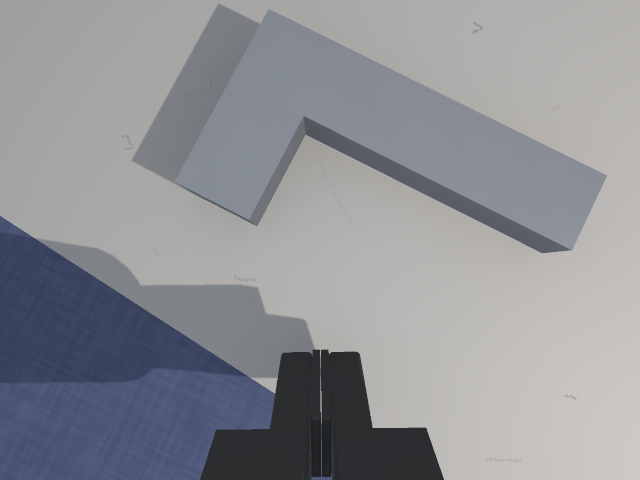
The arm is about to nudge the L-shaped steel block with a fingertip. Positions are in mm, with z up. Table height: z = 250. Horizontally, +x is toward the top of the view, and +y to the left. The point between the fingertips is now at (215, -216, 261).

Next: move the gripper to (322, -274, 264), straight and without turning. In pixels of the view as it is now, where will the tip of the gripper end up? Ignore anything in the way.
(509, 19)

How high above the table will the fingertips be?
14 mm

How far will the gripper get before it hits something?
About 55 mm

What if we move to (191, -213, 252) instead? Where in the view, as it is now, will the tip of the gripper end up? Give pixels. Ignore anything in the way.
(310, 447)

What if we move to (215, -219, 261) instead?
(330, 373)

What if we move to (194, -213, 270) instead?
(310, 459)
